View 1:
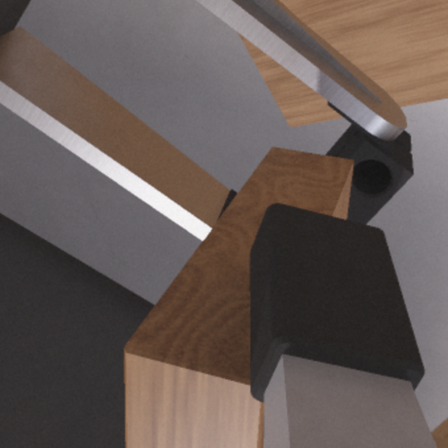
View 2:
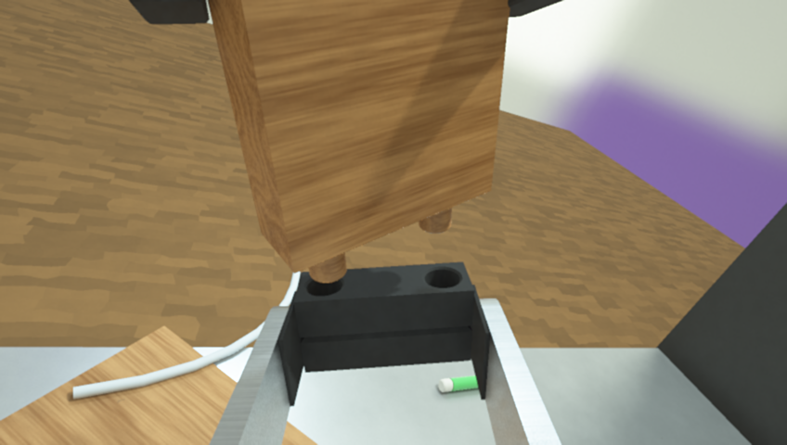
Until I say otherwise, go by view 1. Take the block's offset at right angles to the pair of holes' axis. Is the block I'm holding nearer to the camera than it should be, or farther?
It's nearer than it should be.
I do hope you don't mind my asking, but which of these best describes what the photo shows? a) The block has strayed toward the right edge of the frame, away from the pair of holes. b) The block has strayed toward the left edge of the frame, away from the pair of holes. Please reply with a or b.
b
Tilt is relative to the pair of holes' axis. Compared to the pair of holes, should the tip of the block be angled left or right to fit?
Left.
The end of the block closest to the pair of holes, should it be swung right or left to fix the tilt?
It should be swung left.
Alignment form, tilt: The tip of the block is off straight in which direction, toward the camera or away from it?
The tip is off straight by 4° away from the camera.
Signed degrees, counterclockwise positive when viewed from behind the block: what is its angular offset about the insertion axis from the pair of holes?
+31
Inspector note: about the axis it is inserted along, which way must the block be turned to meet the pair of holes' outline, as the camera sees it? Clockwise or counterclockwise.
clockwise
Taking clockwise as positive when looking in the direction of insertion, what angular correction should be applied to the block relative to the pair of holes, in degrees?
31°
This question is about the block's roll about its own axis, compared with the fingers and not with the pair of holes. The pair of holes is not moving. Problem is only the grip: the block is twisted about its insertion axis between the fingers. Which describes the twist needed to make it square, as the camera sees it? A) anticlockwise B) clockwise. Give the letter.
B
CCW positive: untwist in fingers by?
-15°
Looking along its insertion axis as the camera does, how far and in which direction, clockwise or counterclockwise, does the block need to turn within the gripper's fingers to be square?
It needs to turn 15° clockwise in the fingers.
